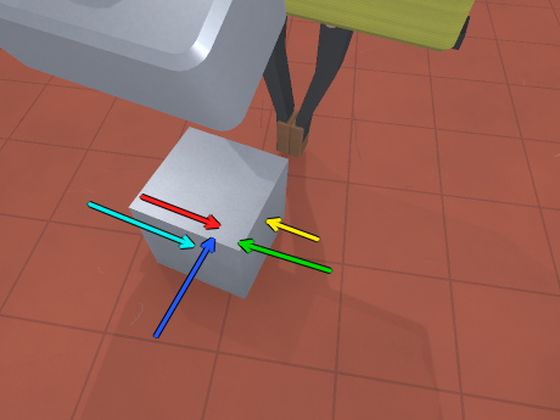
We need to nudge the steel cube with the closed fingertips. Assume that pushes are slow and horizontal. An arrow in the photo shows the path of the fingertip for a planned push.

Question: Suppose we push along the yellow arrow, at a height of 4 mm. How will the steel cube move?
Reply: It slides, and turns counterclockwise by about 20° (seen from above).
